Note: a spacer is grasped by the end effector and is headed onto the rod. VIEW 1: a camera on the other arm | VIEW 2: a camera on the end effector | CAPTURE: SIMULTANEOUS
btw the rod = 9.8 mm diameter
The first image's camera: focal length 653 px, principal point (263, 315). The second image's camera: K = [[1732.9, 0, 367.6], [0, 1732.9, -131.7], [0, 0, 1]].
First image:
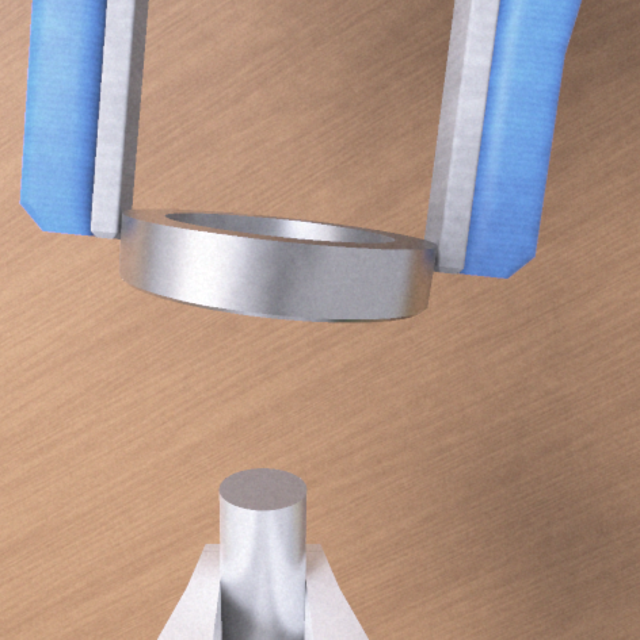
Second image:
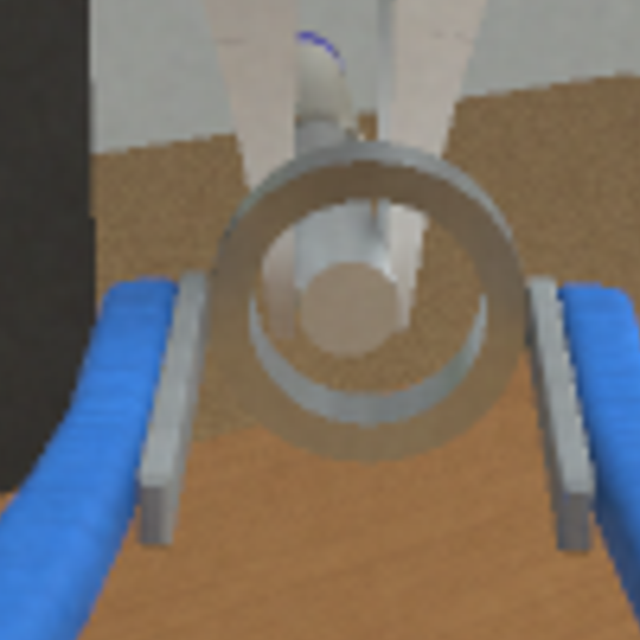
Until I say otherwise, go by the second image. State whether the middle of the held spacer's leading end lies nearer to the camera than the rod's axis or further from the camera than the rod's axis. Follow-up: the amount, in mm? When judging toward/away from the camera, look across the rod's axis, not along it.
12 mm nearer

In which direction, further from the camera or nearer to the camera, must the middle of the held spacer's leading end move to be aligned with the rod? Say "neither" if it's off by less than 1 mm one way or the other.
further

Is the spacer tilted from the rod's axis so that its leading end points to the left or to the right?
right

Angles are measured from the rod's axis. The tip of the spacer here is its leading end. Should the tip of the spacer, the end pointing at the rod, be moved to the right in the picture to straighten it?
No
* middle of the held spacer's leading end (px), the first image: (273, 287)
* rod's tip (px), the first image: (263, 488)
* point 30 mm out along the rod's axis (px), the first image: (263, 217)
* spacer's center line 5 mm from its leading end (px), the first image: (279, 227)
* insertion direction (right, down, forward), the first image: [0.00, 0.97, 0.22]
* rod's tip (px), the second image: (349, 309)
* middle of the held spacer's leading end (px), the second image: (367, 288)
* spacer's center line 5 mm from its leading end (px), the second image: (367, 313)
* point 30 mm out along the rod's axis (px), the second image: (382, 459)
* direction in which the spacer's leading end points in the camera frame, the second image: [0.00, -0.17, 0.99]
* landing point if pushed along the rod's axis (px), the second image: (342, 185)
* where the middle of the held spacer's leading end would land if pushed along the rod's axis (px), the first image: (272, 553)
